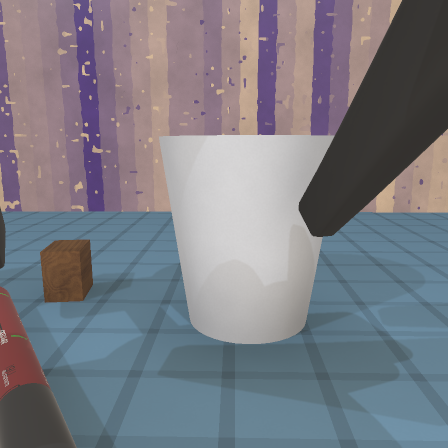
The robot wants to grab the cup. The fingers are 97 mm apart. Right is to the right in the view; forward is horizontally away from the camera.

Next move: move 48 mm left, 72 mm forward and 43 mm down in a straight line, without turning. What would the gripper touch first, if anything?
The cup
